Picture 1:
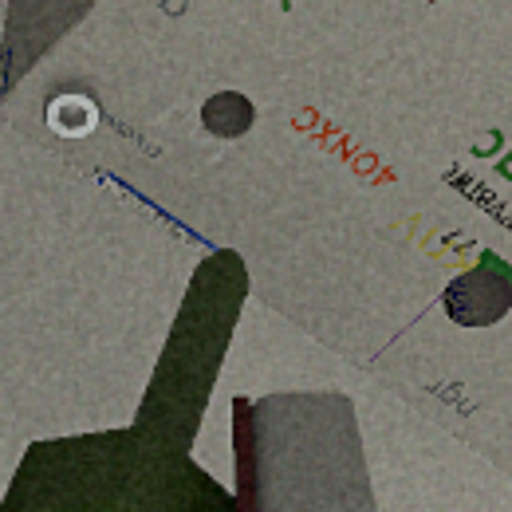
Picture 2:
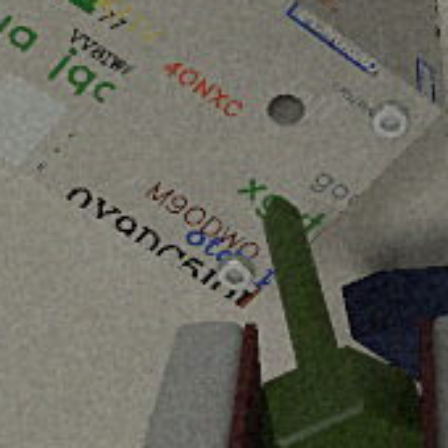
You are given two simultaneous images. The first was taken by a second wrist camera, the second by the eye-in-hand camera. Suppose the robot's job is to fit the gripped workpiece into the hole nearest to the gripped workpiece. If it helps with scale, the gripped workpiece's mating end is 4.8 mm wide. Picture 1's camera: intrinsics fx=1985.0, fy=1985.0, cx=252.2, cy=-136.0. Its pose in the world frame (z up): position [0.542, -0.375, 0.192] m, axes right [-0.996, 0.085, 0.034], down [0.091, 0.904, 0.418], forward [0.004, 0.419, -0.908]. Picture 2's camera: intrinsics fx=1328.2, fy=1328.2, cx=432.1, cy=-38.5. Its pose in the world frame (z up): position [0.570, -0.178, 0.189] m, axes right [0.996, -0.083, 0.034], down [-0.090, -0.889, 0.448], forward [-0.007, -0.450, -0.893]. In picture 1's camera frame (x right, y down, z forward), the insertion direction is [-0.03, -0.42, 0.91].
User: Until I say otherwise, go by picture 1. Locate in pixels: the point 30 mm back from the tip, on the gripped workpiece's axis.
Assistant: (138, 495)

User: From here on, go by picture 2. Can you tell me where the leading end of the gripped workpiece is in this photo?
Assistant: (278, 205)

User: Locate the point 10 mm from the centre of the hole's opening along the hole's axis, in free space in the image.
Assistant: (281, 152)

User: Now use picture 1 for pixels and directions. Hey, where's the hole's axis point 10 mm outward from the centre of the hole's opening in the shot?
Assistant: (230, 175)

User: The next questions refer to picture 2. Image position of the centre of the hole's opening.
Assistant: (286, 110)

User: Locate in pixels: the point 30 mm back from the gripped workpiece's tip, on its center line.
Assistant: (325, 387)

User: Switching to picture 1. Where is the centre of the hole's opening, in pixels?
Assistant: (227, 115)

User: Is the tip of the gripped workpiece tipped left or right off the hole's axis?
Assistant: Right

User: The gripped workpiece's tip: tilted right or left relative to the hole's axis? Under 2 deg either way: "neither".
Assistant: Right

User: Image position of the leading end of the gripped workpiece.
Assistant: (228, 261)

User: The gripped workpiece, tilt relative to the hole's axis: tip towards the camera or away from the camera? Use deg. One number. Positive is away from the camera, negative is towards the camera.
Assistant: +3

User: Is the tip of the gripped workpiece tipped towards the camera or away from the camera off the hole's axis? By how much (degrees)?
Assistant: Away, 3 deg

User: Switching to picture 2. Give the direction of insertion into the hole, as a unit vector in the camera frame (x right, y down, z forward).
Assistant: [-0.03, -0.45, 0.89]

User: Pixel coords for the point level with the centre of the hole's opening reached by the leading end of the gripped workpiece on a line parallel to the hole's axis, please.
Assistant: (289, 107)

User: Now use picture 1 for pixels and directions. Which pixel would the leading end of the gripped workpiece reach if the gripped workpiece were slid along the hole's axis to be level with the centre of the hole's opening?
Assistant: (223, 120)

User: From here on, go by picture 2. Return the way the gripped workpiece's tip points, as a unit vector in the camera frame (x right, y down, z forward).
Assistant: [-0.26, -0.48, 0.84]

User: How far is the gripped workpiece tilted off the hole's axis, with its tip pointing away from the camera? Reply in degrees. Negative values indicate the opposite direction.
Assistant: -1
